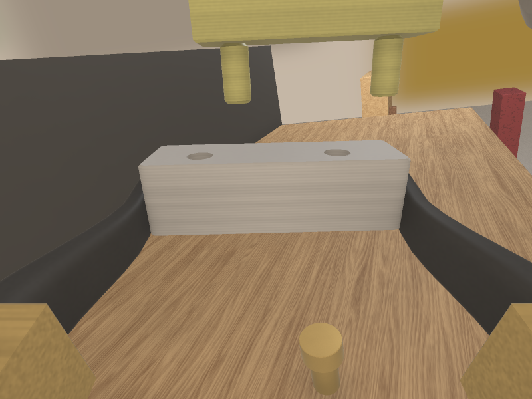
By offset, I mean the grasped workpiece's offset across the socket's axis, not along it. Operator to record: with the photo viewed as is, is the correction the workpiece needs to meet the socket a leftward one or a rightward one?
Leftward
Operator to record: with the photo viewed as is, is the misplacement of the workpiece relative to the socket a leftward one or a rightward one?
Rightward
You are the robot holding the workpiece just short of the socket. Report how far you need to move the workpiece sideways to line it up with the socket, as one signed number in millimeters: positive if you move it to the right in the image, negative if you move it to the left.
-9.0 mm
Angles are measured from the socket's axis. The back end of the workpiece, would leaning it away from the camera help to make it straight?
No
